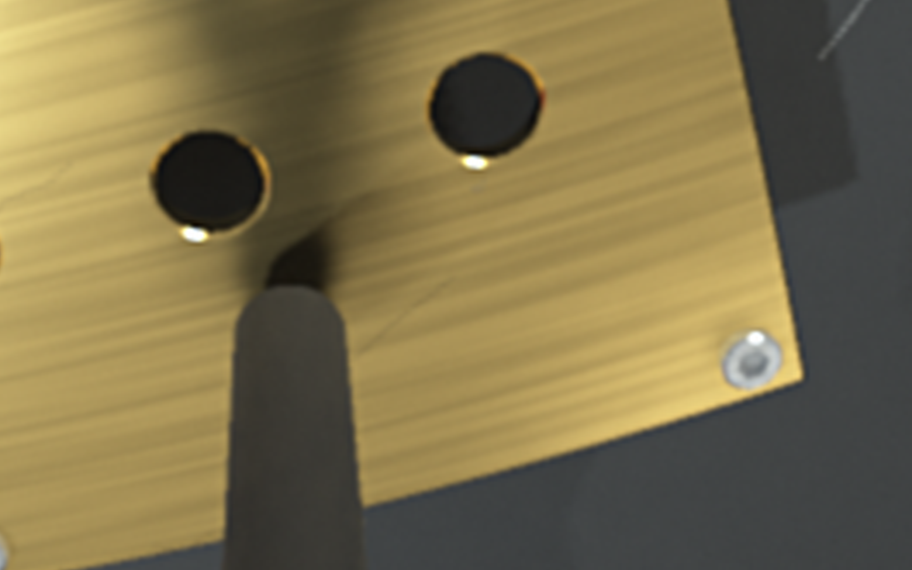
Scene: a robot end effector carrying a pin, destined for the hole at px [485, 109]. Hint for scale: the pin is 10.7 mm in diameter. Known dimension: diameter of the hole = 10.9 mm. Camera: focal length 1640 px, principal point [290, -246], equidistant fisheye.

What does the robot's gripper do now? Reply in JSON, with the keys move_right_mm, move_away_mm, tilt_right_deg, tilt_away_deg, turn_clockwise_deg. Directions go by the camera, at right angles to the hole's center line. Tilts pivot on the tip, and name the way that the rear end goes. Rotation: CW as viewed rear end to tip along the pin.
{"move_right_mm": 21.6, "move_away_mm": -17.3, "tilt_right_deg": 0, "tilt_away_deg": 3, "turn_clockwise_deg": 0}
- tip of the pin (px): [289, 335]
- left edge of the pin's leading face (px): [234, 344]
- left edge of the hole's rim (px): [428, 119]
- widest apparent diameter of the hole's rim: 116 px
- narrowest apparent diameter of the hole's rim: 104 px
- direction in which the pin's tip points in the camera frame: [-0.01, -0.13, 0.99]
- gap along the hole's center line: 6.3 mm
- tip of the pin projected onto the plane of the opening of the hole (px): [288, 304]
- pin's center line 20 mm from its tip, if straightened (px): [293, 452]
